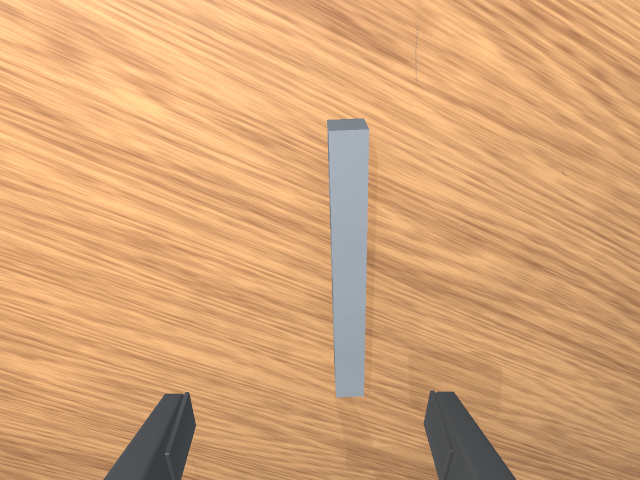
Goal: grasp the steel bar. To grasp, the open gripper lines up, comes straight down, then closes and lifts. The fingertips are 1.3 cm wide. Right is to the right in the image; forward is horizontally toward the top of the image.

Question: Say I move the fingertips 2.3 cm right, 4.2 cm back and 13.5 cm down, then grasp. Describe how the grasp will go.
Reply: It's held firmly, and lifts cleanly.

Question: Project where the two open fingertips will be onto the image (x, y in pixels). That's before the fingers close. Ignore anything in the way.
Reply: (298, 264) and (400, 264)
